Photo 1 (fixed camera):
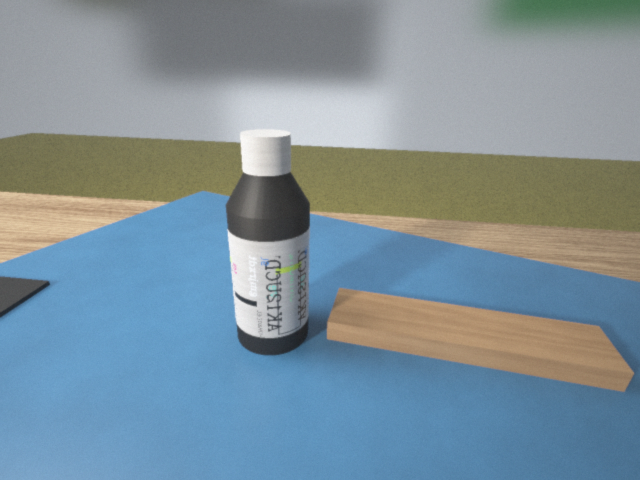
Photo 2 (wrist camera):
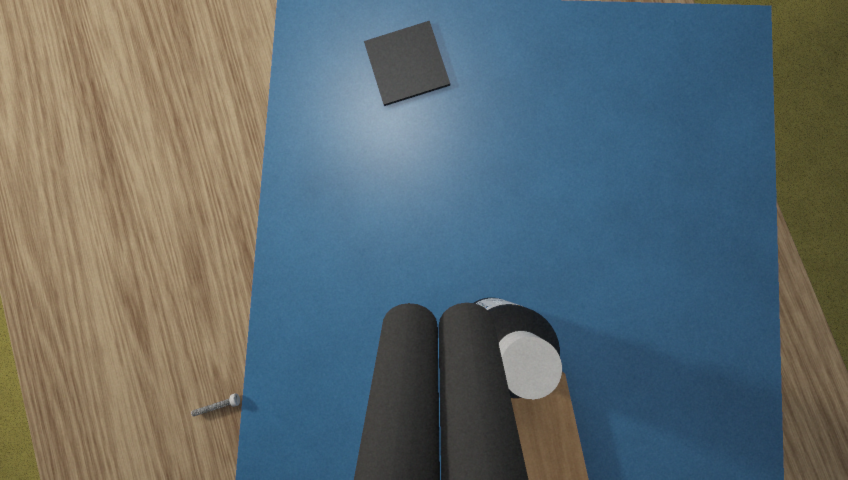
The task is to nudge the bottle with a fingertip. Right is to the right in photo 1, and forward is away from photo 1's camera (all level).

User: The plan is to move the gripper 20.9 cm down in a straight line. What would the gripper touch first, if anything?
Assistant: The bottle
